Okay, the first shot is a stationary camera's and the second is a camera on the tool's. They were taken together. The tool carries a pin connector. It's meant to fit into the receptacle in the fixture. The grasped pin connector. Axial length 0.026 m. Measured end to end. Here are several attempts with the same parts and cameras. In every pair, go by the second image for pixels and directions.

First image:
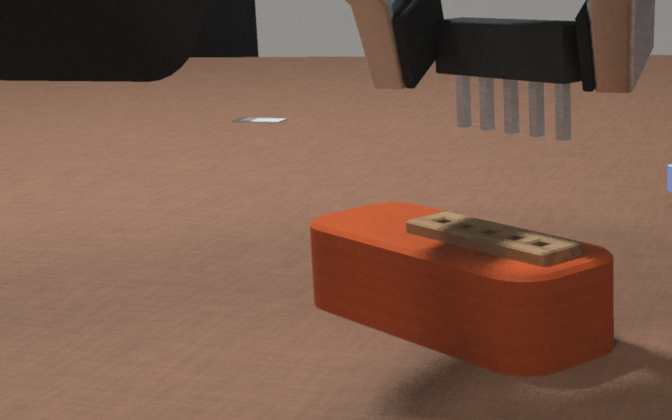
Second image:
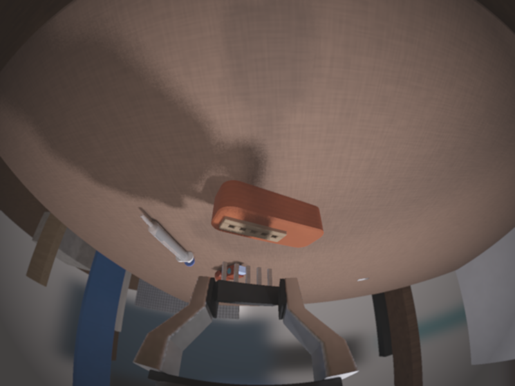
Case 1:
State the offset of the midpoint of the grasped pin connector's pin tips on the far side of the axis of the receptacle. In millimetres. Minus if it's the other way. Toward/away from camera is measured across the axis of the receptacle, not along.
+7

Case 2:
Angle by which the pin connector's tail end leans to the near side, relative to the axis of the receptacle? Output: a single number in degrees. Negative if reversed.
0
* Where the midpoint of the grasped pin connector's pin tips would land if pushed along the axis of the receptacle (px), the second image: (248, 236)
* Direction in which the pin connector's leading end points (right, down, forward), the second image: [0.00, -0.78, 0.63]

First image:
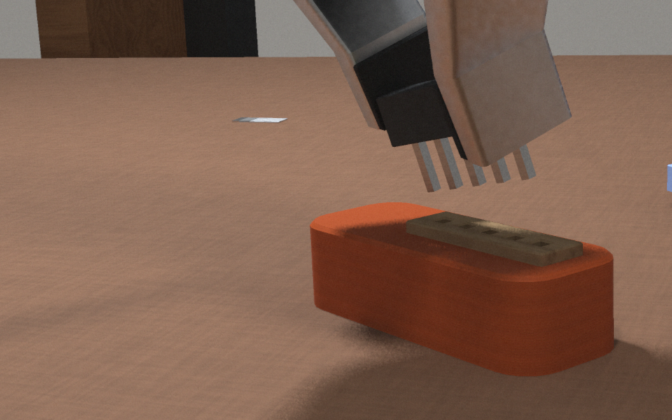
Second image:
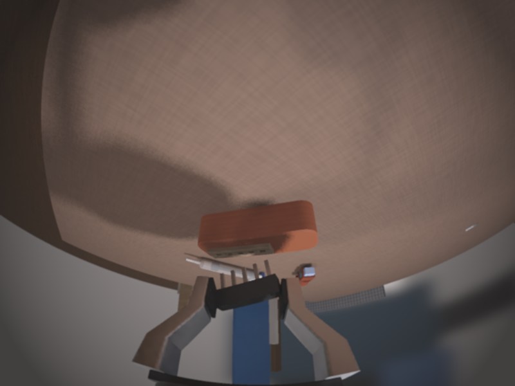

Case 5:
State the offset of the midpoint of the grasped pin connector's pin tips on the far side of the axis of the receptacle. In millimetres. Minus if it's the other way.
-1

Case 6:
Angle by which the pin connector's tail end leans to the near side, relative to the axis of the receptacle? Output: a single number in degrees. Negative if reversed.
+14
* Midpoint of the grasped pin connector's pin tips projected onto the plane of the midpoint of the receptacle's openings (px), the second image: (243, 253)
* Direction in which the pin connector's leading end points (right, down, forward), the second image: [-0.16, -0.63, 0.76]

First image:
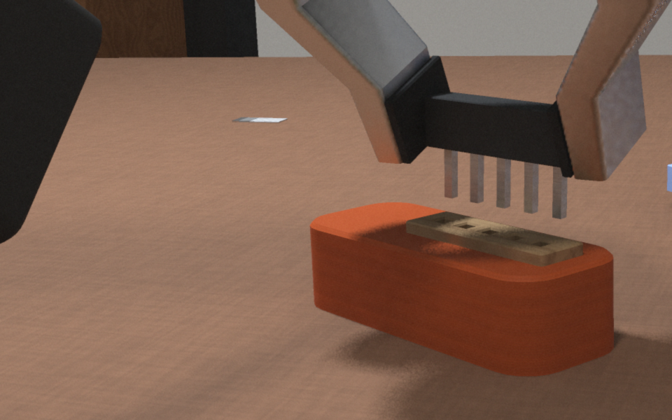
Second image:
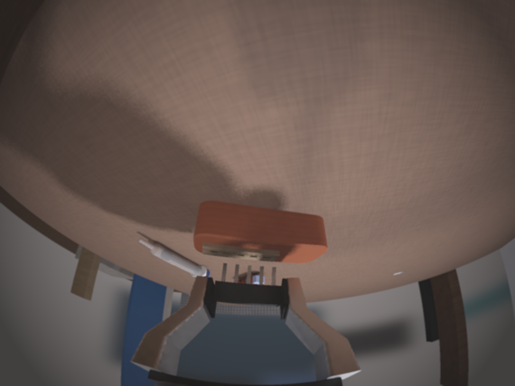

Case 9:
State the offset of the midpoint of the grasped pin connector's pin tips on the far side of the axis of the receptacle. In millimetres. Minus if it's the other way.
+14

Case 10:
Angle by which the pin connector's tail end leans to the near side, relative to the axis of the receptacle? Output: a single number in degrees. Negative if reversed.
0
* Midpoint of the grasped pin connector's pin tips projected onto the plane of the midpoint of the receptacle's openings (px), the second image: (249, 262)
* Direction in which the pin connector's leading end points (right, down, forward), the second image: [0.06, -0.80, 0.60]

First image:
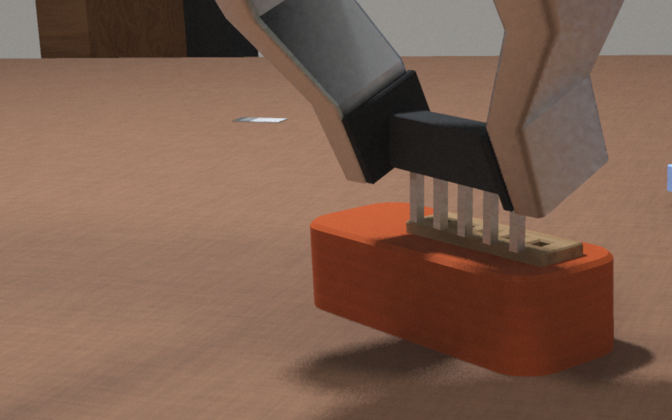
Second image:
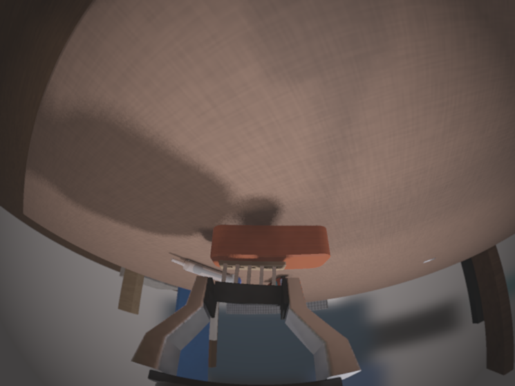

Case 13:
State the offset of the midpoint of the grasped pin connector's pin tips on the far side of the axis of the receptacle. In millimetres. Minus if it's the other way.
-9

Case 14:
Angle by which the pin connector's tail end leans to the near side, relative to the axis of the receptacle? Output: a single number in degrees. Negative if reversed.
0
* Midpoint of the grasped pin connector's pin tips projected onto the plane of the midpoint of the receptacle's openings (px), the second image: (249, 264)
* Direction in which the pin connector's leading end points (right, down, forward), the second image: [0.06, -0.81, 0.59]

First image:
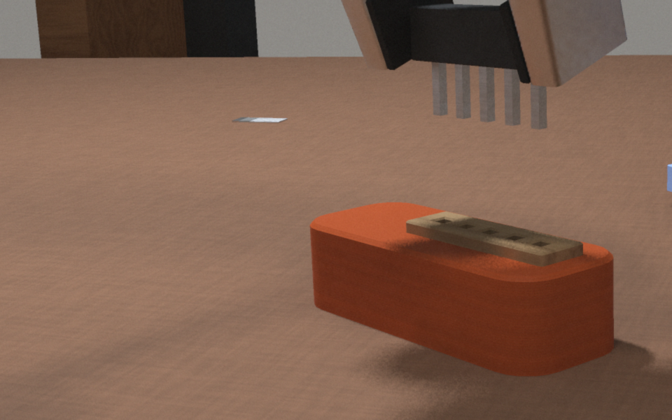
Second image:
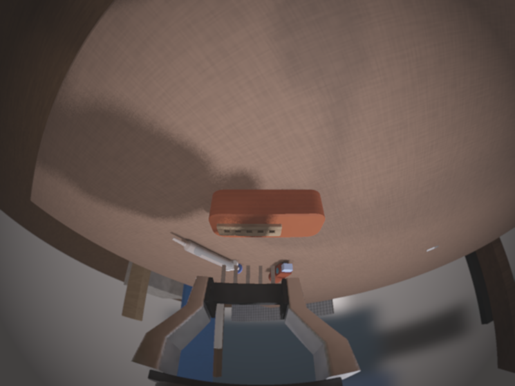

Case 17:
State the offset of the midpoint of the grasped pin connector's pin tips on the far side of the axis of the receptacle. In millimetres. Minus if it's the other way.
0

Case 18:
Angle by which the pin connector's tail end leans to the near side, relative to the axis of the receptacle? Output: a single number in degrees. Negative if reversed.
0
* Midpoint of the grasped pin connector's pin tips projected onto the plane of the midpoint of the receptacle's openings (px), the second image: (249, 232)
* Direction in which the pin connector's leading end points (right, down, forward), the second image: [0.01, -0.78, 0.63]

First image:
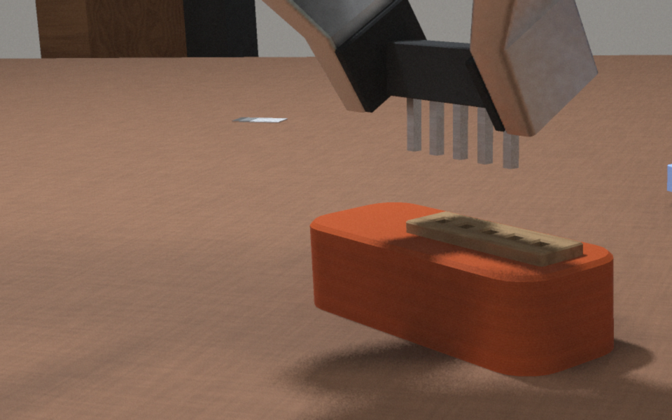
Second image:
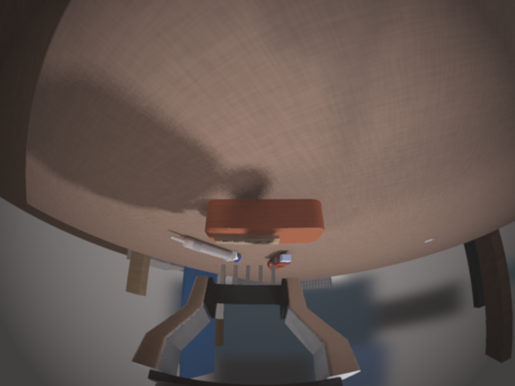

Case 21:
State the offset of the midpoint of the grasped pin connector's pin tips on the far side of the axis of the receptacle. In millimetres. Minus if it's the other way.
-7

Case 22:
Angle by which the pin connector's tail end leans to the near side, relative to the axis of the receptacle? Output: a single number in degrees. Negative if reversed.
-2
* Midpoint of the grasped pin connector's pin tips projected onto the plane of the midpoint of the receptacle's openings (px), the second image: (248, 239)
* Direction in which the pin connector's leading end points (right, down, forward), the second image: [0.01, -0.88, 0.47]
